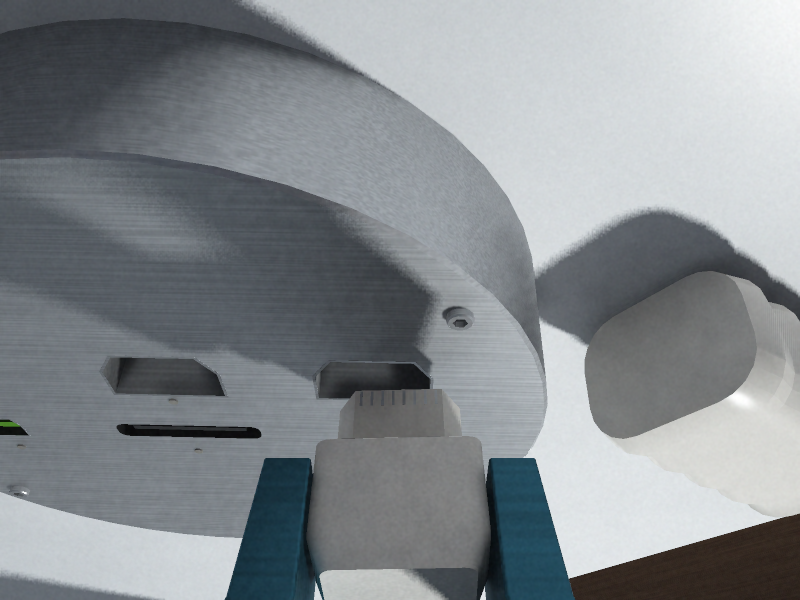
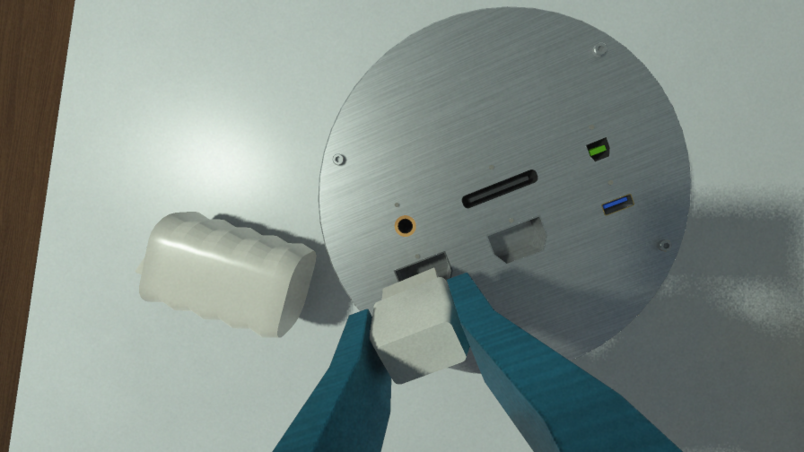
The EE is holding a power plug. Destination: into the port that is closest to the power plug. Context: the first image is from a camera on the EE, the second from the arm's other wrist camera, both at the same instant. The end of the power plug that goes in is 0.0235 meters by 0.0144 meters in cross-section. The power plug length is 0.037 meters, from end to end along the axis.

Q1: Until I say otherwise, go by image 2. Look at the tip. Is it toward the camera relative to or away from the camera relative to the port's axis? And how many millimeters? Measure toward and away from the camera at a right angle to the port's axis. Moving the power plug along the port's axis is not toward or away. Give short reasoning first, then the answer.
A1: Image 2: tip at [415, 291], port at [425, 276]
Image 1: tip at [400, 413], port at [373, 381]
Let g be the gap along the axis, d the offset away from image 2's camera, and s the offset to the right in image 2
s ≈ -4.8 mm
In image 2 it looks 5.8 mm out along the axis: 0.27 g + 0.96 d + 0.06 s = 5.8
In image 1 it looks 6.0 mm out along the axis: 0.86 g - 0.49 d - 0.14 s = 6.0
Solving: g = 8.5 mm, d = 4.0 mm
Answer: Away, 4.0 mm

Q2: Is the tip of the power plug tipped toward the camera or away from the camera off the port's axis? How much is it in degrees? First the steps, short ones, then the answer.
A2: Tip at [415, 291]
30 mm back along its center line: [420, 338]
If it were straight, that would be at [414, 321]
The difference has a component of 18.6 px away from the camera
At about 2.96 px/mm, that's 18.6 / 2.96 = 6.3 mm
Its tail end leans asin(6.3 / 30) = 12° that way, so its tip points toward the camera
Answer: Toward, 12 deg

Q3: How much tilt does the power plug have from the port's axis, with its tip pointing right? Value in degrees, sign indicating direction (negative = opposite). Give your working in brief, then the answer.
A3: Tip at [415, 291]
30 mm back along its center line: [420, 338]
If it were straight, that would be at [414, 321]
The difference has a component of 4.3 px right
At about 3.08 px/mm, that's 4.3 / 3.08 = 1.4 mm
Its tail end leans asin(1.4 / 30) = 3° that way, so its tip points left
Answer: -3

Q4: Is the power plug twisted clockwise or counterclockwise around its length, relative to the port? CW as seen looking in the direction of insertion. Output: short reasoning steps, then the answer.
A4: Across its tip, its midline runs from [390, 301] to [440, 281]
Matched to the port, that would run from [389, 300] to [441, 282]
So it's rolled about 2° counterclockwise
Answer: Counterclockwise
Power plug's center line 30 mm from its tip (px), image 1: [400, 553]
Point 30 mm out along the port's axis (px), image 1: [365, 524]
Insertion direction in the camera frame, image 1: [0.02, -0.80, 0.60]
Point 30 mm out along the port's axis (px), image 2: [428, 299]
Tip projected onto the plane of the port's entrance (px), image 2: [415, 285]
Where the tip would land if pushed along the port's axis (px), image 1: [401, 376]

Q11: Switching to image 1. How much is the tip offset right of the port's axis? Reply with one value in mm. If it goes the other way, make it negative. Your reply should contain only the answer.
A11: 5.7

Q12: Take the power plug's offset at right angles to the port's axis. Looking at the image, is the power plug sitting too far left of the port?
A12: No

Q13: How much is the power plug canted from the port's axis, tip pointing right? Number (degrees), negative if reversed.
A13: -1

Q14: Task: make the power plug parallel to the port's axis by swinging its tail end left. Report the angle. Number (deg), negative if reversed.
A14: 1

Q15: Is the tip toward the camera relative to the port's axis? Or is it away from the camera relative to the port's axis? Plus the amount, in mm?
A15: Toward, 2.4 mm

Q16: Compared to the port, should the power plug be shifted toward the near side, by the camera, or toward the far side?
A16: Toward the far side, 2.4 mm.
